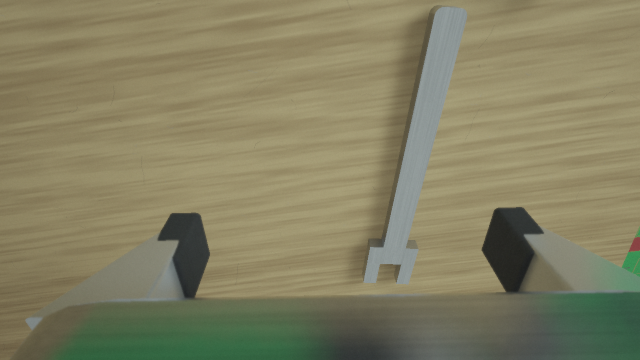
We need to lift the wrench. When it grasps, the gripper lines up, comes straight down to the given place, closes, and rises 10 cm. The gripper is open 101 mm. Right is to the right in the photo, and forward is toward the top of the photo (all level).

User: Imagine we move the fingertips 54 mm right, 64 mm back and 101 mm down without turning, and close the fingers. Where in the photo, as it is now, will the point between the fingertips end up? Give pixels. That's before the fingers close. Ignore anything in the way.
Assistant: (407, 207)

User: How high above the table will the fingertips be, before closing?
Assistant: 17 mm

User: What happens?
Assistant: The fingers miss it, and close on air.

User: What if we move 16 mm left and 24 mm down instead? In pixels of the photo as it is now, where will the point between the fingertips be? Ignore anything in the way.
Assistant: (303, 195)

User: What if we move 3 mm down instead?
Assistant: (346, 227)
